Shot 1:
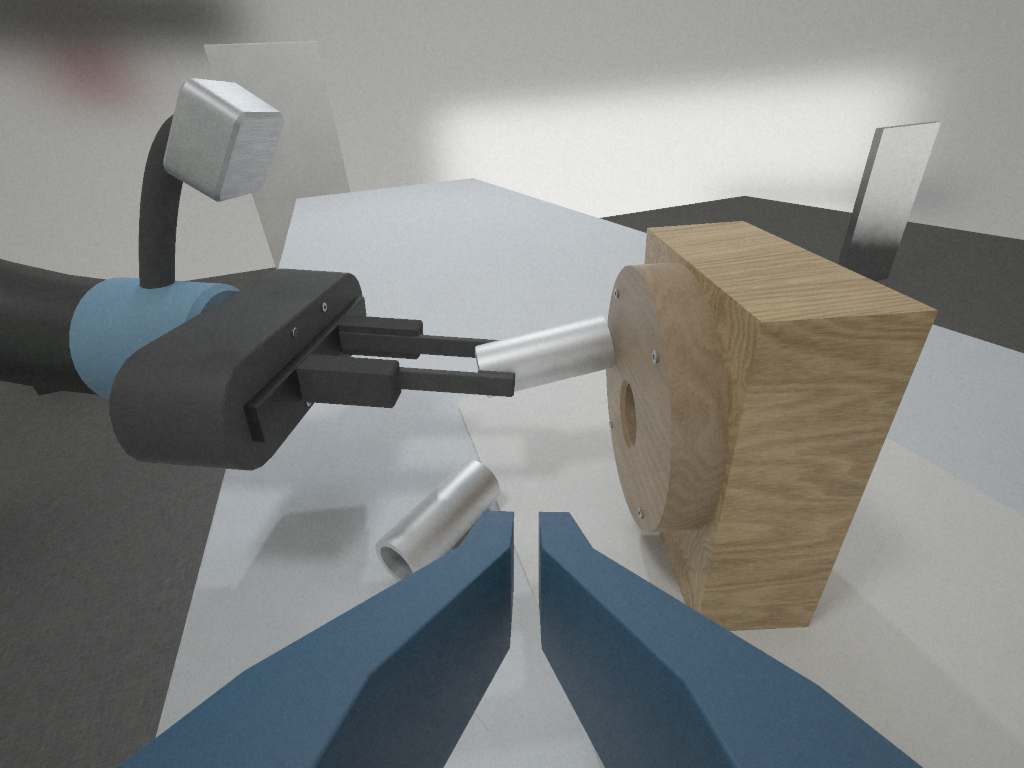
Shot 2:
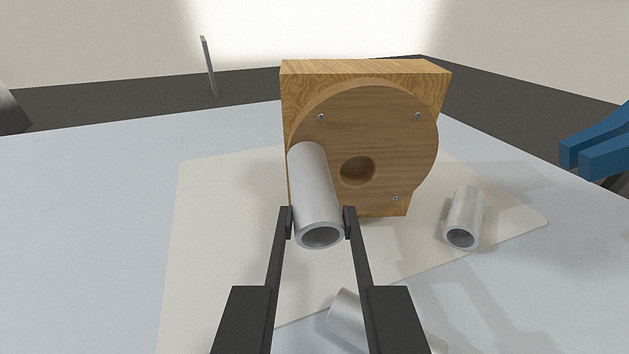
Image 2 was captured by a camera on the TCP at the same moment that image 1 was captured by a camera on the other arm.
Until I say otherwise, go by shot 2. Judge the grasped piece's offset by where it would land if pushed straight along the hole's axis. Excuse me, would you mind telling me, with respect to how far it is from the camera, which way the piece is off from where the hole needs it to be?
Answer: Too near the camera
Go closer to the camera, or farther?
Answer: Farther.
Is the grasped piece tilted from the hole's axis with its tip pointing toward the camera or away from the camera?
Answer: Toward
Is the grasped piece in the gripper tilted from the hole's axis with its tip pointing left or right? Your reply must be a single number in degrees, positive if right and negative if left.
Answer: -3
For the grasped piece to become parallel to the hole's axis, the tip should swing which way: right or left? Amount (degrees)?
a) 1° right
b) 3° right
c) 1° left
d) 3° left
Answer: b
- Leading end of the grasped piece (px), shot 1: x=606, y=341
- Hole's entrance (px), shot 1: x=627, y=414
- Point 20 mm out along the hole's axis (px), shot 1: x=583, y=417
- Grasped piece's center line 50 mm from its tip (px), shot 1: x=512, y=364
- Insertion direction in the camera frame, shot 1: [1.00, -0.06, -0.03]
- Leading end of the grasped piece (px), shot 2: x=306, y=156
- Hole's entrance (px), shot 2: x=358, y=173
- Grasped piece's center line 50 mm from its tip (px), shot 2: x=316, y=212
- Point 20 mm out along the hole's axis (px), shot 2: x=364, y=189
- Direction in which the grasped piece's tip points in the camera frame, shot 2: [-0.14, -0.71, 0.69]
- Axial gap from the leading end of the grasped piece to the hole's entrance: 3 mm
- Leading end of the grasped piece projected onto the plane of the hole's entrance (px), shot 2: x=305, y=154
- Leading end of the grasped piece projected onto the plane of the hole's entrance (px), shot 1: x=611, y=341
